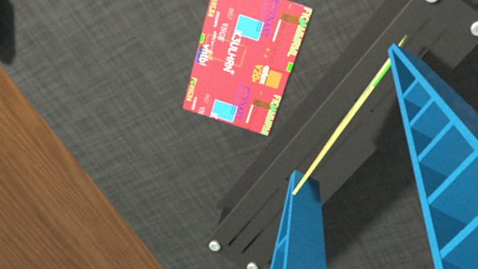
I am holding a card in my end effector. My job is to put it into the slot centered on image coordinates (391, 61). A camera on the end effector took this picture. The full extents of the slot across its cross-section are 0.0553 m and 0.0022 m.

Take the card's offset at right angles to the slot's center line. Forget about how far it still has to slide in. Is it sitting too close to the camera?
No

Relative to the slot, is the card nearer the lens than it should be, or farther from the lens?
Farther

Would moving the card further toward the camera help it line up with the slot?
Yes

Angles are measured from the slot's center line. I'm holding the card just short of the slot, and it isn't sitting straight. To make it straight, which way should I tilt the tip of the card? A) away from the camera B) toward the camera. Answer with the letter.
B

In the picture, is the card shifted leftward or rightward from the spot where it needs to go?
It's shifted leftward.

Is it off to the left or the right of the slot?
left

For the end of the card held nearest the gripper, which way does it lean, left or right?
left

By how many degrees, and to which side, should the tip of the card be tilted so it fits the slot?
6.2° to the left

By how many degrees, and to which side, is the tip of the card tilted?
6.2° to the right

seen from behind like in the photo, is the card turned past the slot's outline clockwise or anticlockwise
anticlockwise

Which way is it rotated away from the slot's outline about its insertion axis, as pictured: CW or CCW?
CCW

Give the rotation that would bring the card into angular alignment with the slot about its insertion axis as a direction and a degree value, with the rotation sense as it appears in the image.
clockwise 3.3 deg
